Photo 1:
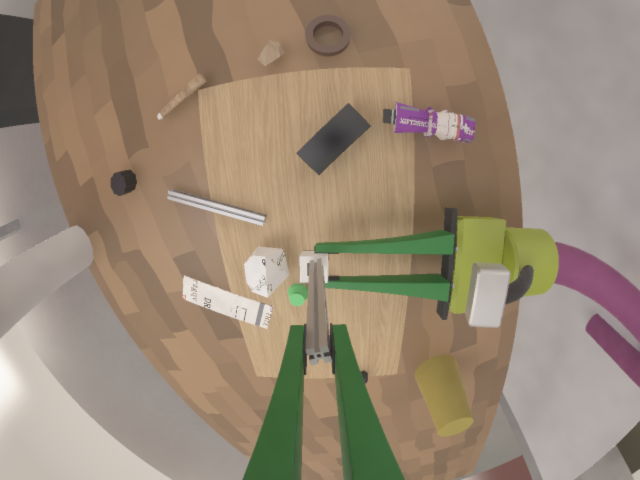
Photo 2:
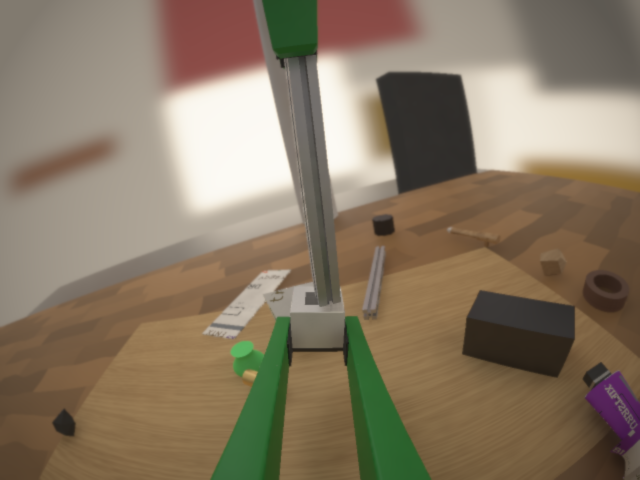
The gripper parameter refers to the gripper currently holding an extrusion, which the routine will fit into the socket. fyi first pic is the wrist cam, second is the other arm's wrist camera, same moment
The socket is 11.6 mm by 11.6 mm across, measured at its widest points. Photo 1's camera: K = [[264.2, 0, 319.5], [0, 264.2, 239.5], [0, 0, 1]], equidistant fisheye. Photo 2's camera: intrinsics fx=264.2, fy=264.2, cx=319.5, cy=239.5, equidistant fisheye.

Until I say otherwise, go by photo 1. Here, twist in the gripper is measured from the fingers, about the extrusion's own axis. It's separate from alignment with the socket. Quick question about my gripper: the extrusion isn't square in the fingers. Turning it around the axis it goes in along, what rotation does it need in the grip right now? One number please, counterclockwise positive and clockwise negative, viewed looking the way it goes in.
-12°

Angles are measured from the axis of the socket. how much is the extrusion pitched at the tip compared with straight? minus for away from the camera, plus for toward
+5°

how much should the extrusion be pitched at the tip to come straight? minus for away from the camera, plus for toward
-5°

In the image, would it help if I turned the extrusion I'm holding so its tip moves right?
Yes

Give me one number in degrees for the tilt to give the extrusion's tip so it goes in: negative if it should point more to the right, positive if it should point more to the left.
-6°

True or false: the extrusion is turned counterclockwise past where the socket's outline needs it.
True

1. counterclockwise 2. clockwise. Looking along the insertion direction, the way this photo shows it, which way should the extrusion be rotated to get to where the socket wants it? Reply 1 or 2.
2

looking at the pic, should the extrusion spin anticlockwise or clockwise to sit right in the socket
clockwise

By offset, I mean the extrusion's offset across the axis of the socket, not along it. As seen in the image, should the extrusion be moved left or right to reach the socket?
Left

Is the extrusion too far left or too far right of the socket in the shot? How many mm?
Right, 1 mm

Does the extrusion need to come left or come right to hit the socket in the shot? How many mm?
Left, 1 mm

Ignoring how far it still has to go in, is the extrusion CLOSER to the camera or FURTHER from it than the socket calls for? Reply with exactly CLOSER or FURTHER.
CLOSER

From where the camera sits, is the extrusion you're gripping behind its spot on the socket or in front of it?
In front

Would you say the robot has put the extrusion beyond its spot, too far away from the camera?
No
